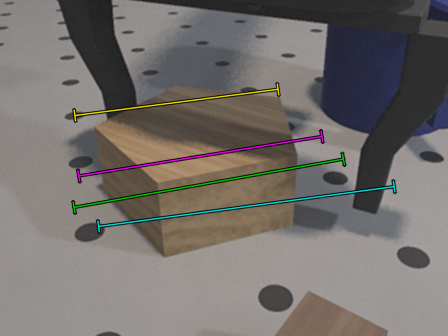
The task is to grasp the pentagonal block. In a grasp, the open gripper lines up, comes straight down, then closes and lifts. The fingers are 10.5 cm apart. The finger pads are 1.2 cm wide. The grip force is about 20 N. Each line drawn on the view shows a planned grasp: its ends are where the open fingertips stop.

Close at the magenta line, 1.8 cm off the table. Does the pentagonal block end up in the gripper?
Yes
